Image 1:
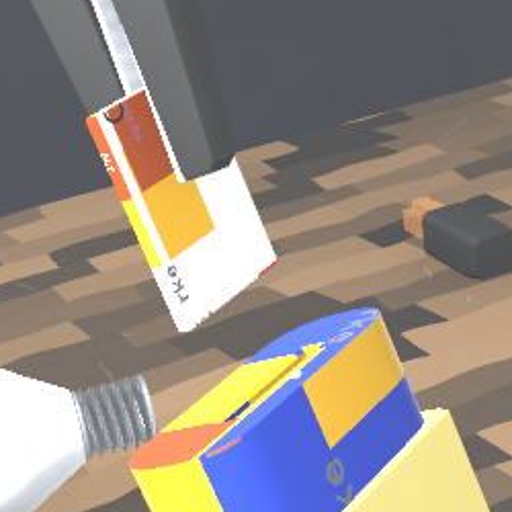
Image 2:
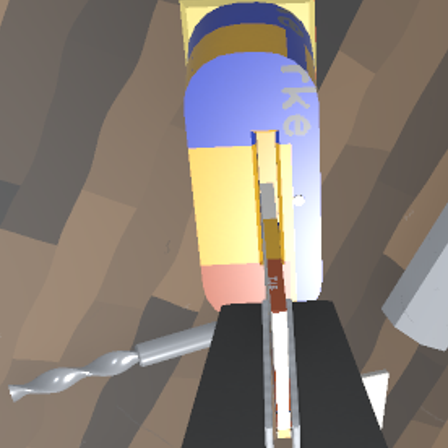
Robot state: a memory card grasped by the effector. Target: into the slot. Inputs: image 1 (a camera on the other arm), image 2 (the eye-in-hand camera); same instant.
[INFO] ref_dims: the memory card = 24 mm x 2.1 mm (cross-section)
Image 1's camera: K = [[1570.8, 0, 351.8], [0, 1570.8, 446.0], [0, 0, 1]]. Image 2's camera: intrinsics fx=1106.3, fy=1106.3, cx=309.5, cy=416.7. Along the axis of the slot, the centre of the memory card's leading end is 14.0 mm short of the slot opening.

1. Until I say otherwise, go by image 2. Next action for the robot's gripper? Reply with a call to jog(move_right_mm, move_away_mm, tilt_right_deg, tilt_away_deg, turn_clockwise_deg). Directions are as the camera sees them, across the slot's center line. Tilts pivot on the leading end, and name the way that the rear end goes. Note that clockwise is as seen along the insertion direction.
jog(0.2, 0.1, -2, -1, 0)
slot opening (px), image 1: (269, 381)
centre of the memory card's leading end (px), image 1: (230, 296)
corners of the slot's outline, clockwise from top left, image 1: (215, 421), (302, 348), (319, 344), (232, 418)
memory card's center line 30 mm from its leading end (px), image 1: (147, 102)
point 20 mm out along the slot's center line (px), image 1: (214, 258)
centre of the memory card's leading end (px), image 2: (269, 246)
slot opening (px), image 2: (268, 200)
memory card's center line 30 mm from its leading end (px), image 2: (281, 369)
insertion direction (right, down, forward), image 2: [-0.05, -0.68, 0.73]
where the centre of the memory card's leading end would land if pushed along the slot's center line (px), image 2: (267, 200)
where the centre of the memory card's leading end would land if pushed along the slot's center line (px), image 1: (268, 381)
